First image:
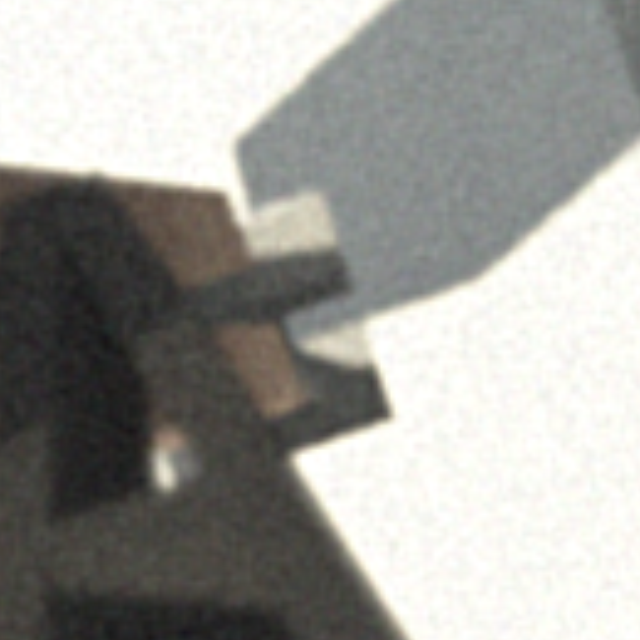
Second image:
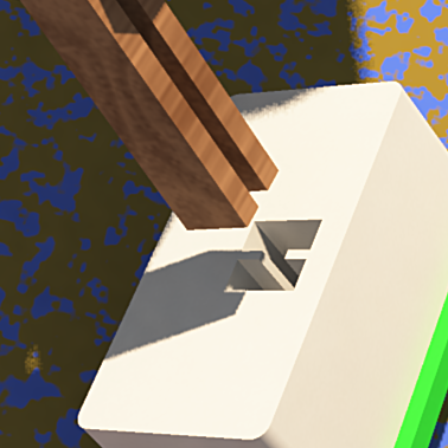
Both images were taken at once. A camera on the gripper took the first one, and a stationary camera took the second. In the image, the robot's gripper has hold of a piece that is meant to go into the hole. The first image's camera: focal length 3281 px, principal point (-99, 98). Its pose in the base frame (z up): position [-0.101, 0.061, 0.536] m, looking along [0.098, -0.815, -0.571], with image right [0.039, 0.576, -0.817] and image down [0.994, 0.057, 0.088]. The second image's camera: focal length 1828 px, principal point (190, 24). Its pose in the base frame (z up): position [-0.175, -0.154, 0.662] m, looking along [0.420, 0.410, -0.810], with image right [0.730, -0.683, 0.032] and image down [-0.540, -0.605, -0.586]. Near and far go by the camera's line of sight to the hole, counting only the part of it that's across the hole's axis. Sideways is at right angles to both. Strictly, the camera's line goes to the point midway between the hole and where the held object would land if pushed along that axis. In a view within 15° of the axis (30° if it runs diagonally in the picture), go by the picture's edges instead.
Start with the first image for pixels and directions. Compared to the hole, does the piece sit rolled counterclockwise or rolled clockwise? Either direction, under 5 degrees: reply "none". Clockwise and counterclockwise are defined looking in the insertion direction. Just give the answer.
none
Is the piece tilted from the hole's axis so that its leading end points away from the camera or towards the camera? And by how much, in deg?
away, 5 degrees
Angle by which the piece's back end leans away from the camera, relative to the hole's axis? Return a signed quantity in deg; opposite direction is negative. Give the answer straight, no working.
-5
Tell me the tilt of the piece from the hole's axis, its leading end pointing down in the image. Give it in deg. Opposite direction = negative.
-5
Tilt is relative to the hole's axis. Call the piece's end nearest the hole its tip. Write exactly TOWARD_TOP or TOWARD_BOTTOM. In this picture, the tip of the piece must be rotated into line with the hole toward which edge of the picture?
TOWARD_BOTTOM
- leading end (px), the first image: (162, 332)
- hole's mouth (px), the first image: (248, 346)
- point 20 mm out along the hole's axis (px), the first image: (136, 313)
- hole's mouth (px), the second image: (273, 254)
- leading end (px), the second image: (233, 200)
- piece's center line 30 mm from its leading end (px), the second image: (127, 49)
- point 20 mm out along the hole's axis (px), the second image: (204, 172)
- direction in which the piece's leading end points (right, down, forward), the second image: [0.49, 0.74, 0.46]
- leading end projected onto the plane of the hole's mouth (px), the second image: (278, 254)
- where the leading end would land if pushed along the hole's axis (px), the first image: (234, 353)
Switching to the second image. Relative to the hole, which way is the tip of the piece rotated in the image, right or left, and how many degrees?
Left, 4 degrees
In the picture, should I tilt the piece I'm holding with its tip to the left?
No
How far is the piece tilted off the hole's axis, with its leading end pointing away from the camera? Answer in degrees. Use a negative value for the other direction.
-5
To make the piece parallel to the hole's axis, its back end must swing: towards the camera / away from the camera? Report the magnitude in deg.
towards, 5 degrees
